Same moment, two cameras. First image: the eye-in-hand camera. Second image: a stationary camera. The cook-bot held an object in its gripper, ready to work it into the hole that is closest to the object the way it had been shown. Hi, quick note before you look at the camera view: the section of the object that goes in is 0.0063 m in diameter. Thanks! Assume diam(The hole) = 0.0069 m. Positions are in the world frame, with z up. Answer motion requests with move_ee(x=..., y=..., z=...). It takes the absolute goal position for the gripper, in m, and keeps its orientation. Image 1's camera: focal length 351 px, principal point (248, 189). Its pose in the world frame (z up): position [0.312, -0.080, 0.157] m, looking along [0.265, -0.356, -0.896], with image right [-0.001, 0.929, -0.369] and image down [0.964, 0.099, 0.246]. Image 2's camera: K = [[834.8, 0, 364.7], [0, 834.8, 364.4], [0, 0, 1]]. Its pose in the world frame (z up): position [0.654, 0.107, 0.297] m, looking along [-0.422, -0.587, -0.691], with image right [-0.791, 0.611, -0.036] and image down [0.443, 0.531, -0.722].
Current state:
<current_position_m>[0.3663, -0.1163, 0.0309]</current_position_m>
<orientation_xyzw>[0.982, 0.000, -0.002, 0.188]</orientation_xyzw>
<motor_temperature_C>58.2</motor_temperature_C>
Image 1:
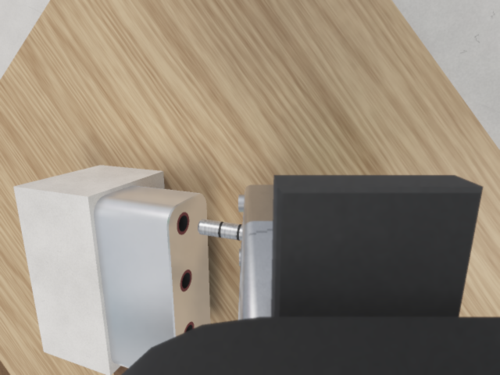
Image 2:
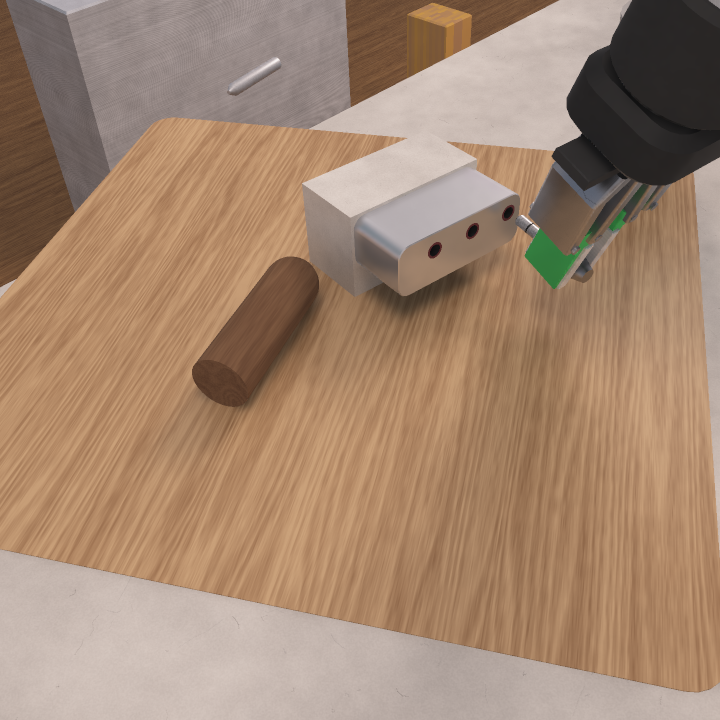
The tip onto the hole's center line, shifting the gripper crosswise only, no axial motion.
move_ee(x=0.3662, y=-0.1163, z=0.0307)

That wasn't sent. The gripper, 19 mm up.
move_ee(x=0.3663, y=-0.1163, z=0.0499)
